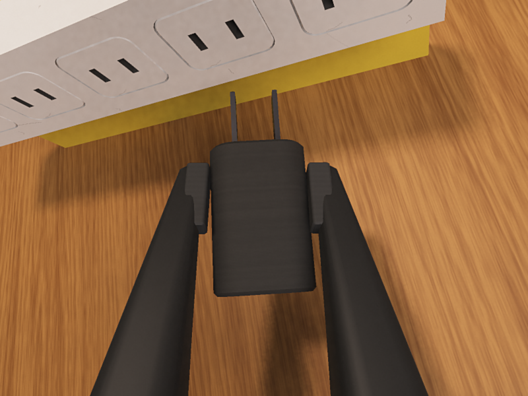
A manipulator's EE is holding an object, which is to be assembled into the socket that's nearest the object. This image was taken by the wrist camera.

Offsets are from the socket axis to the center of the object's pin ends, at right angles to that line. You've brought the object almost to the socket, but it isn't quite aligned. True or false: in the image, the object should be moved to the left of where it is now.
True

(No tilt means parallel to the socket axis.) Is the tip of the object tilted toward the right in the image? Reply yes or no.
no

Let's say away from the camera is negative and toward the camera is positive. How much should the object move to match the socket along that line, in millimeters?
+7.2 mm

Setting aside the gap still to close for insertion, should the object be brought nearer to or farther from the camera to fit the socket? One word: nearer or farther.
nearer

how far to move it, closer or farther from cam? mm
closer, 7.2 mm

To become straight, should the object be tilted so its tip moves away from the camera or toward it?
It should be tilted so its tip moves away from the camera.

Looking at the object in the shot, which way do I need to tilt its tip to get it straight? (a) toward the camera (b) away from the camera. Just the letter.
b

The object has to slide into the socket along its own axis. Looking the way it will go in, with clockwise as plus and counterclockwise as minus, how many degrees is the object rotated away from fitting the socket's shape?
+23.5°
